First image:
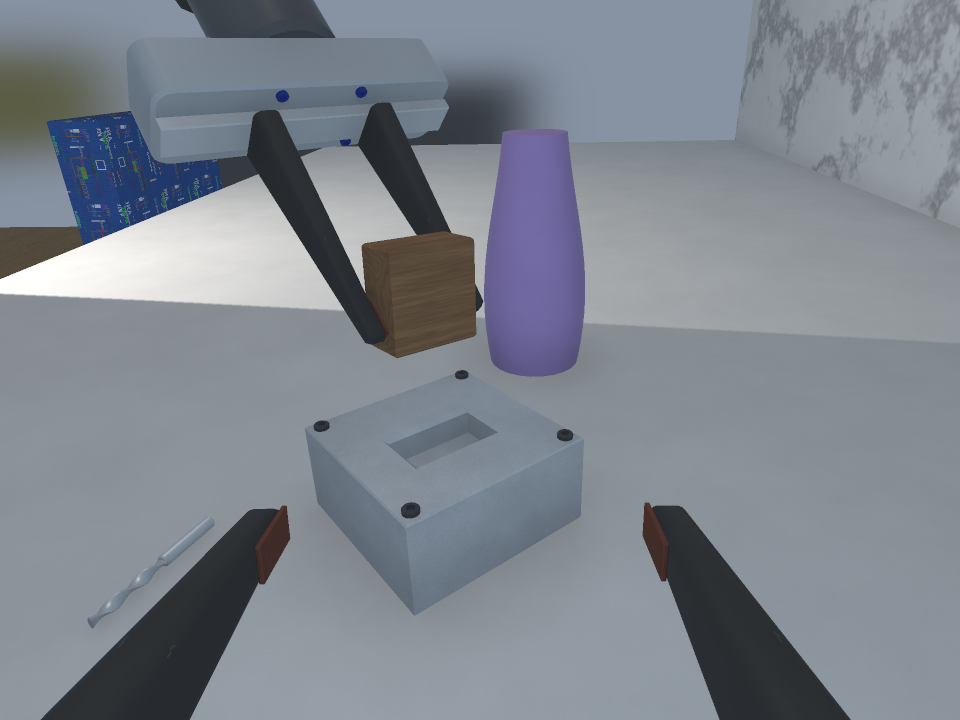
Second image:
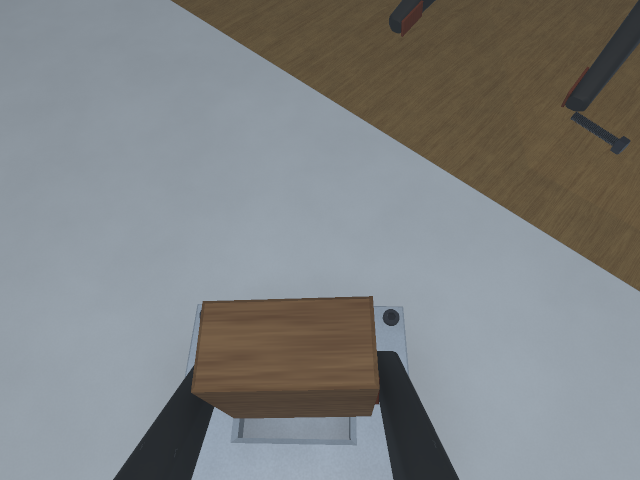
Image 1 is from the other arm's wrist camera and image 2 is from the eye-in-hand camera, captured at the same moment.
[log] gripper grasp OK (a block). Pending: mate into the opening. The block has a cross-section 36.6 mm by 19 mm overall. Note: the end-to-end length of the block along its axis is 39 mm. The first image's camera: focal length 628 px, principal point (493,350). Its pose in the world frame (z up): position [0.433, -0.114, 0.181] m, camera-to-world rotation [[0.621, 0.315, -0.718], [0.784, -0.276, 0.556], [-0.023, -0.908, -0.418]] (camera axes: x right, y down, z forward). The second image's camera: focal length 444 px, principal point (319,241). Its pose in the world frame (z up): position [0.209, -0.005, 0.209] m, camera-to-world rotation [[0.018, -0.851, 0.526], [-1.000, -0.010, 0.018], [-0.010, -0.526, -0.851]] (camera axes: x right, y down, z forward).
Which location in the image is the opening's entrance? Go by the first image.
(444,434)
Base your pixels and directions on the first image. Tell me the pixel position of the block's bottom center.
(424,341)
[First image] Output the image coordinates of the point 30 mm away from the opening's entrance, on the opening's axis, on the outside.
(439,370)
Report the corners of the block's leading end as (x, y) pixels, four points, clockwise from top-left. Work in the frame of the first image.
(373,345), (447,326), (473,336), (397,358)
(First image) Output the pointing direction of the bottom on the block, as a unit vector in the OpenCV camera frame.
[0.01, 0.93, 0.36]
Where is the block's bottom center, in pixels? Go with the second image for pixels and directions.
(303,381)
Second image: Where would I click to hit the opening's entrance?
(295,404)
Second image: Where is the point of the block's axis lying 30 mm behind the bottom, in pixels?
(290,353)
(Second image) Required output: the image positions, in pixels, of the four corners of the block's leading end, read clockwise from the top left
(243,352), (363,349), (367,413), (238,415)
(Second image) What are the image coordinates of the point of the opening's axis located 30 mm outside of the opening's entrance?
(289,383)
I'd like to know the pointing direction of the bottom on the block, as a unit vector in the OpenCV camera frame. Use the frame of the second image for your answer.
[0.06, 0.49, 0.87]
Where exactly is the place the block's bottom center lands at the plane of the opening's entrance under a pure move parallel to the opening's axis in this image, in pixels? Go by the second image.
(307,412)
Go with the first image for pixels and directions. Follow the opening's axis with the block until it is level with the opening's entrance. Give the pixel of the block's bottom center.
(431,435)
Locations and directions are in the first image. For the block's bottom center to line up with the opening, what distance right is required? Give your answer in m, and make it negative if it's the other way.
0.005
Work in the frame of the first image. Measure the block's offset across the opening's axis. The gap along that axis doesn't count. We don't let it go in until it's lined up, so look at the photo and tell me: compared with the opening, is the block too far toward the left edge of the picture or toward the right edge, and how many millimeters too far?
Toward the left edge, 5 mm
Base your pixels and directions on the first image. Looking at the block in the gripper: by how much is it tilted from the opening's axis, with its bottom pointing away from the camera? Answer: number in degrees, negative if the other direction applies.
-4
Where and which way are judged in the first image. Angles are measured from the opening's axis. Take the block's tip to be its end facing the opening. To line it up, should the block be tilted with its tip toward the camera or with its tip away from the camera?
Tilt it 4° with its tip away from the camera.
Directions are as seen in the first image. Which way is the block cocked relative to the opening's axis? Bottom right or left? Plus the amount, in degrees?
Left, 1°
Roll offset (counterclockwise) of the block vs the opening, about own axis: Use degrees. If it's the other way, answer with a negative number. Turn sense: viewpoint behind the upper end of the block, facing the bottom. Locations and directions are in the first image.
1
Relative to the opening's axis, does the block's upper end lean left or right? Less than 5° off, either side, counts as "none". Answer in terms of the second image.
none
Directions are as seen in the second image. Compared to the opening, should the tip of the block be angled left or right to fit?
Left.
